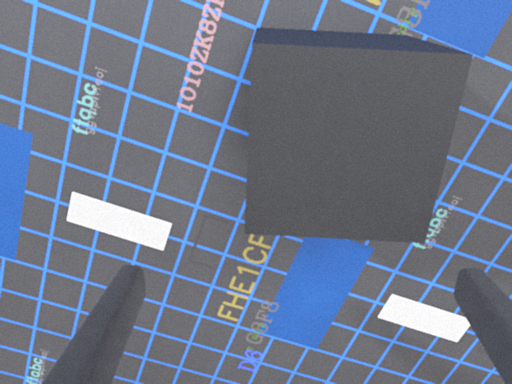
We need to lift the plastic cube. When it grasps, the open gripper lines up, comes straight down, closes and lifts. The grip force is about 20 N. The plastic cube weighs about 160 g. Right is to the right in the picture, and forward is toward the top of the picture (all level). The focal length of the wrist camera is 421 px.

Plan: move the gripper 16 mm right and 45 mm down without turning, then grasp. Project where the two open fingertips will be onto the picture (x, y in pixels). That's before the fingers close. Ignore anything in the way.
(214, 211) and (451, 212)

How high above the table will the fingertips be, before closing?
22 mm

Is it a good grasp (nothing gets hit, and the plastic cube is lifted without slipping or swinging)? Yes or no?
No
